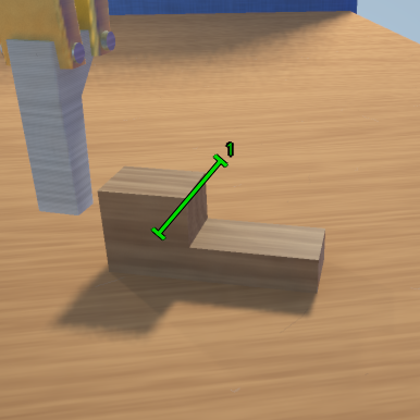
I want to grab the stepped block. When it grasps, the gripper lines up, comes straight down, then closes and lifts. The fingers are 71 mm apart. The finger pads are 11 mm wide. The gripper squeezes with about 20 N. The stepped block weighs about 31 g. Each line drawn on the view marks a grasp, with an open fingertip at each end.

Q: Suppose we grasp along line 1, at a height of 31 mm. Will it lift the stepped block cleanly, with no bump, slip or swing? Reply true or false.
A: true
